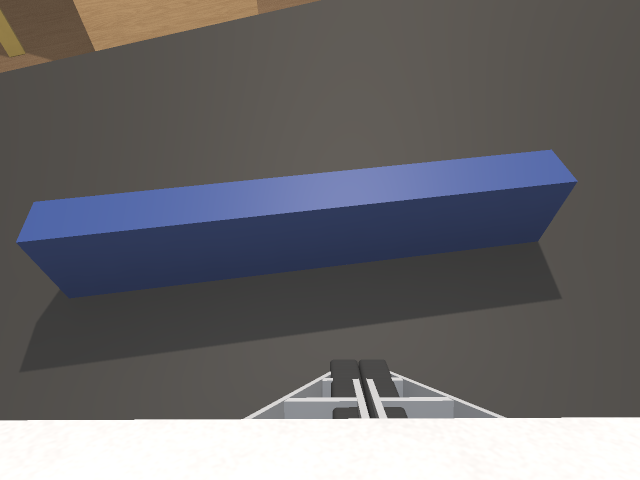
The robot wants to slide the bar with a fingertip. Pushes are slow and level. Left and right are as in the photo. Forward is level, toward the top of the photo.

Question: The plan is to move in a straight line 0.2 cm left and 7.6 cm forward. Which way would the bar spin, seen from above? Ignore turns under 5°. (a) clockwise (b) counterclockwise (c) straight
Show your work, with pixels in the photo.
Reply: The push goes from (357, 380) to (340, 191).
In the photo, it goes mostly up.
The center of mass is at (311, 223). Projected to the push's height, it's at (312, 233).
The push's line passes right of the center of mass.
Pushing up, right of the center of mass, turns it counterclockwise.
Answer: b

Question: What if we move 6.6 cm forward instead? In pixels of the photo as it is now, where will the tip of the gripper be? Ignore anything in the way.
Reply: (347, 209)
